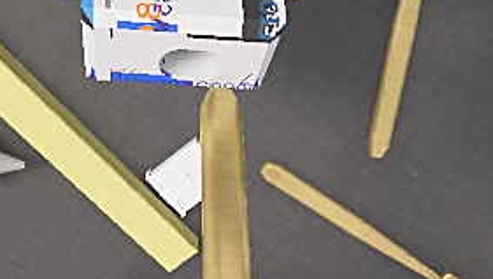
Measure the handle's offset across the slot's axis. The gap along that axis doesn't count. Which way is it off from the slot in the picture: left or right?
Right

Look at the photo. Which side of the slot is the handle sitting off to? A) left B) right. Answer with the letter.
B

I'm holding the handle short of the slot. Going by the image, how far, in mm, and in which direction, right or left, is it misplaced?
5 mm, right

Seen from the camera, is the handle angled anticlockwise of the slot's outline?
No

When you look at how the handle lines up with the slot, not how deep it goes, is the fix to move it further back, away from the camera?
No

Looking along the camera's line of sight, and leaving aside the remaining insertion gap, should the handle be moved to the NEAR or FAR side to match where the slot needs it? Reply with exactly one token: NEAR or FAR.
NEAR

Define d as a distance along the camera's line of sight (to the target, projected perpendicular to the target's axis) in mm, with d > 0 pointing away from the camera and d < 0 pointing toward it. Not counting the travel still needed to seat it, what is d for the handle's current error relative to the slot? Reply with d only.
7
